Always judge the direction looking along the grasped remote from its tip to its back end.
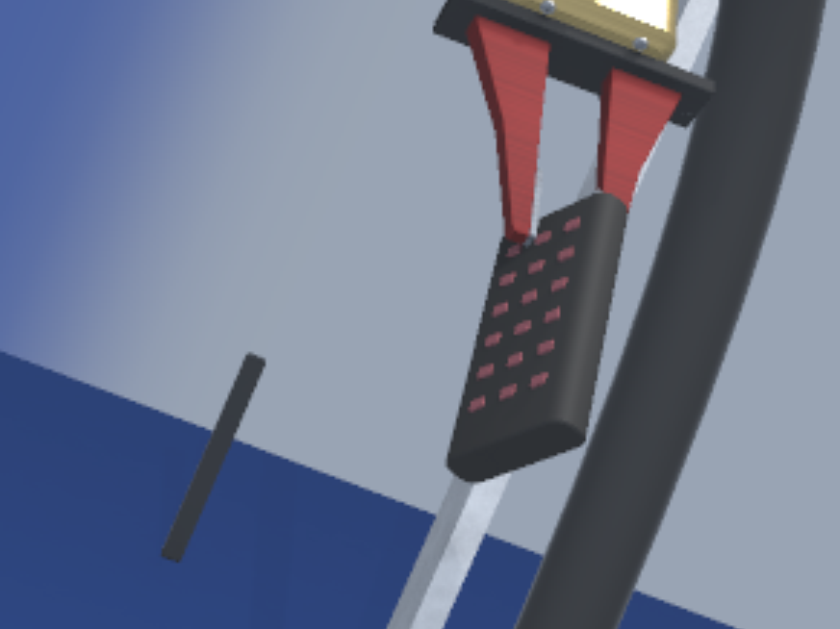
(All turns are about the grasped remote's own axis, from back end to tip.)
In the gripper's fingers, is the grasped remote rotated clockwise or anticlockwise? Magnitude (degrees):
clockwise, 26°
